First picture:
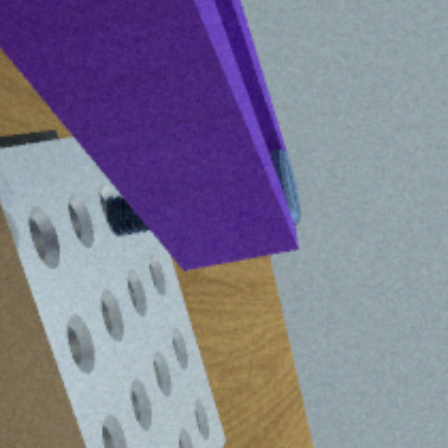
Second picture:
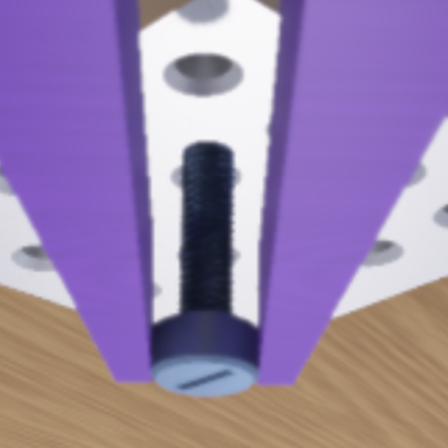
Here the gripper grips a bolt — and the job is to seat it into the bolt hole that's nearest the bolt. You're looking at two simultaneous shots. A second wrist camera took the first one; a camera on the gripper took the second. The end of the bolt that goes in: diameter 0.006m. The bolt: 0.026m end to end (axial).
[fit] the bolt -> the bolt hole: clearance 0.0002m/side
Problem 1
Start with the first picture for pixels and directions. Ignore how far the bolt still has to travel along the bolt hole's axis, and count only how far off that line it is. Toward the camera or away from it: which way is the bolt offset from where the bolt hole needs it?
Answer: Toward

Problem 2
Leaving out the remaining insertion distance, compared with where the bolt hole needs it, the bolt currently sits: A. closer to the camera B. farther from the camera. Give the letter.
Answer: A

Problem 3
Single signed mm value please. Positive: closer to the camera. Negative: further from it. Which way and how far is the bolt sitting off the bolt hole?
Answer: 0.6

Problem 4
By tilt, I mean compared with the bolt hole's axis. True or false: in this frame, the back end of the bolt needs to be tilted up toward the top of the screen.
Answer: True

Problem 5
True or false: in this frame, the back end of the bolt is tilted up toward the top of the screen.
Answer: False

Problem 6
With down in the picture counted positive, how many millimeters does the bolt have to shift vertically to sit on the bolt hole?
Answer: 1.0 mm

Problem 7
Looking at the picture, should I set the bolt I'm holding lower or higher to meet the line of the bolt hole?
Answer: lower

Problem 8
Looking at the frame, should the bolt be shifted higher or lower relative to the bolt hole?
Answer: Lower
